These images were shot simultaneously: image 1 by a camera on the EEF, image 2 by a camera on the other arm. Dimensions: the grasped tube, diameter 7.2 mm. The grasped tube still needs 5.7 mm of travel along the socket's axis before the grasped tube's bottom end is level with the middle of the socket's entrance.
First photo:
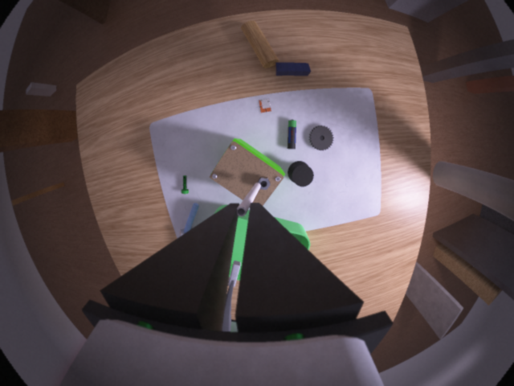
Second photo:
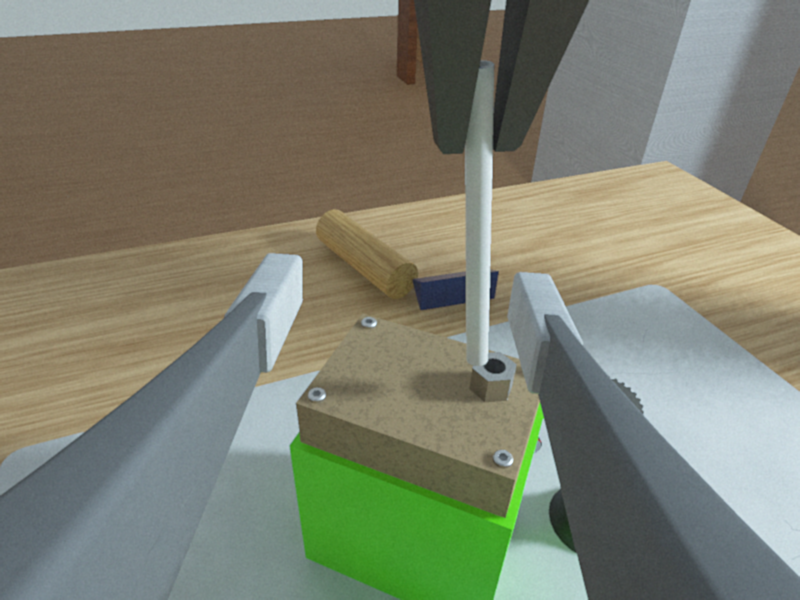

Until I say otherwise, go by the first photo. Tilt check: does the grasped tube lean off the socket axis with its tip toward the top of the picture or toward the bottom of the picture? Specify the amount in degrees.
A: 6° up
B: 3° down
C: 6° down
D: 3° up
B
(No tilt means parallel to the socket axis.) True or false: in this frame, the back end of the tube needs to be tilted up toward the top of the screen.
False
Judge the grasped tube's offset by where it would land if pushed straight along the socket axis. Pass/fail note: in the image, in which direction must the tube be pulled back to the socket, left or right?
Right
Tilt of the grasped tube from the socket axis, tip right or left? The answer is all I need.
right
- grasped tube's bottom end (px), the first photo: [257, 185]
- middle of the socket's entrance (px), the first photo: [263, 184]
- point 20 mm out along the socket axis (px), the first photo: [264, 188]
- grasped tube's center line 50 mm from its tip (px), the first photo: [251, 195]
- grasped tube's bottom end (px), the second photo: [476, 358]
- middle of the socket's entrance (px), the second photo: [494, 366]
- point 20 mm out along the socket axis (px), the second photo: [502, 322]
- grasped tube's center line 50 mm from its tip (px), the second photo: [478, 231]
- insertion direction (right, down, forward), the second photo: [-0.03, 0.79, 0.61]
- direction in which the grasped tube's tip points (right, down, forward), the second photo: [0.07, 0.81, 0.59]
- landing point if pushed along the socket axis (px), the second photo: [475, 370]
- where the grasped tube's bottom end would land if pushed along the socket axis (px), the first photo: [257, 184]
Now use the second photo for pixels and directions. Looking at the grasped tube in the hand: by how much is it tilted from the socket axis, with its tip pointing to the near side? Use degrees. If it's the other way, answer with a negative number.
0
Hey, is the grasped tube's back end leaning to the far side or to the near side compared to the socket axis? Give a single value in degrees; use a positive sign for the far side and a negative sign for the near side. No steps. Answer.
0
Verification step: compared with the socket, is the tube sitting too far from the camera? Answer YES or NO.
NO
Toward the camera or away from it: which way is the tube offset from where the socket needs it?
Toward
